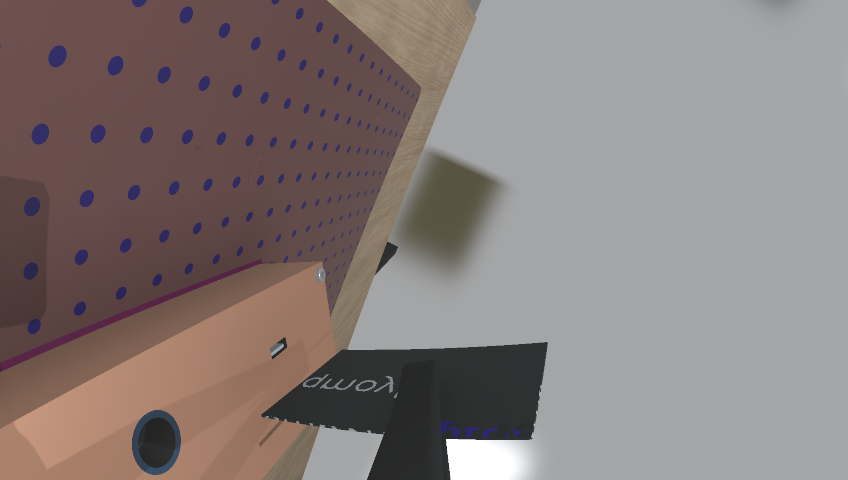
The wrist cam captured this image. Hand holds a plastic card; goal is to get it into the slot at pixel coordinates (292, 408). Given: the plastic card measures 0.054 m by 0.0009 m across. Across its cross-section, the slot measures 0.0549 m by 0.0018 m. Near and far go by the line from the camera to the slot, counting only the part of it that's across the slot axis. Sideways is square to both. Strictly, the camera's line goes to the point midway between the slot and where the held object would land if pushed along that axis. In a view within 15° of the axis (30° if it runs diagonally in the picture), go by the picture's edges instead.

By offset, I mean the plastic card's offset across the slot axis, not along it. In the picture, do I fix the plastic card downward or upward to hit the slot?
Fix it downward in the picture.

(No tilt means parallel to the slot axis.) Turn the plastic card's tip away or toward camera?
toward

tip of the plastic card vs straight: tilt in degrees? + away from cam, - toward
+11°

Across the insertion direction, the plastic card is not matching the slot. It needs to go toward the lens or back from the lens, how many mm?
Back from the lens, 13 mm.

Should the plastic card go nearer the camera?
No

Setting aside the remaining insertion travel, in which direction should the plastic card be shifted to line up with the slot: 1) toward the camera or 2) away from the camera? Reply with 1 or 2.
2
